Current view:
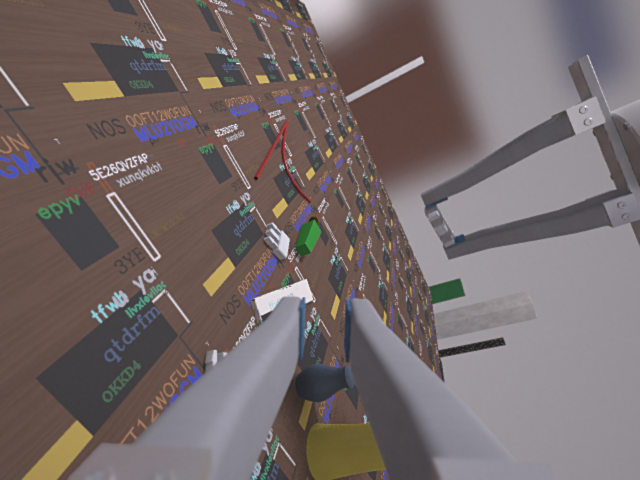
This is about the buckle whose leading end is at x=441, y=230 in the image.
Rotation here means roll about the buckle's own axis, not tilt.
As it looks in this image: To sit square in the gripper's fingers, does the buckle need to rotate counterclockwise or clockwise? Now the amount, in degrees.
clockwise, 6°

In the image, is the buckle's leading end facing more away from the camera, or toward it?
toward
